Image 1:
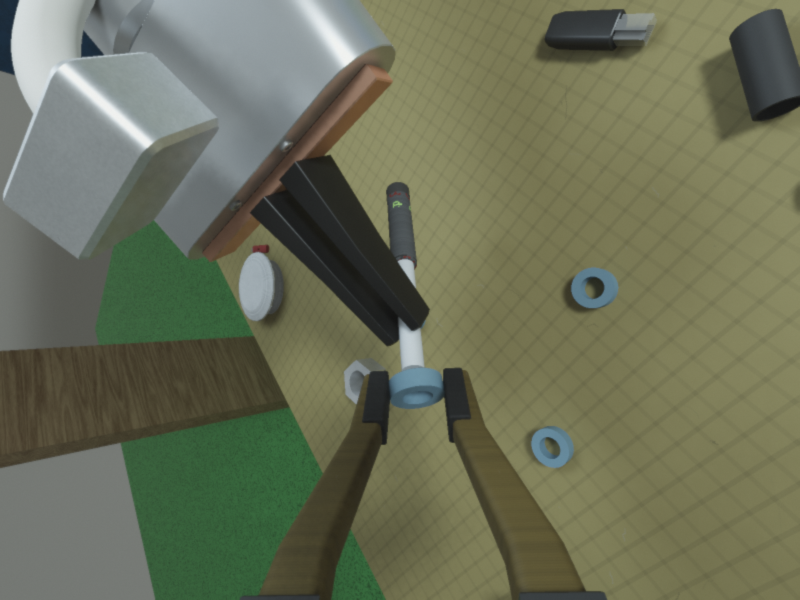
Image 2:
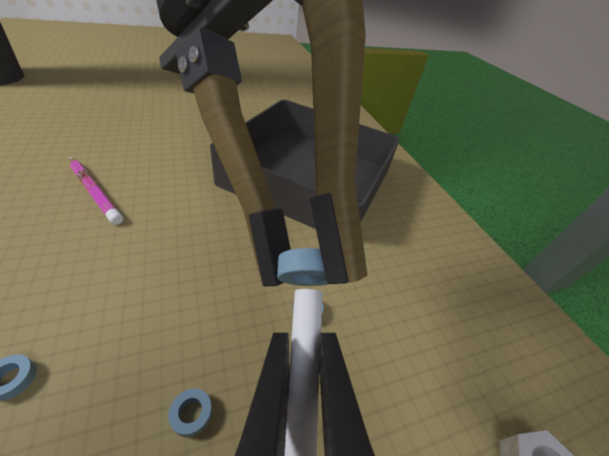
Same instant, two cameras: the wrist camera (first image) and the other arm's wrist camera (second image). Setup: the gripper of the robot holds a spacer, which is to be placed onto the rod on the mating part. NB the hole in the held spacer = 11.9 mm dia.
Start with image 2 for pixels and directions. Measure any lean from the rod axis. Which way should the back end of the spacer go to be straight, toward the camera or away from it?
Toward the camera, by 2°.
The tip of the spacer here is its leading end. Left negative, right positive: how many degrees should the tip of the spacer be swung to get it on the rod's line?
-3°
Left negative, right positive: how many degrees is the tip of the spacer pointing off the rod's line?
3°
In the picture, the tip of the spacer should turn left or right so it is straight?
left
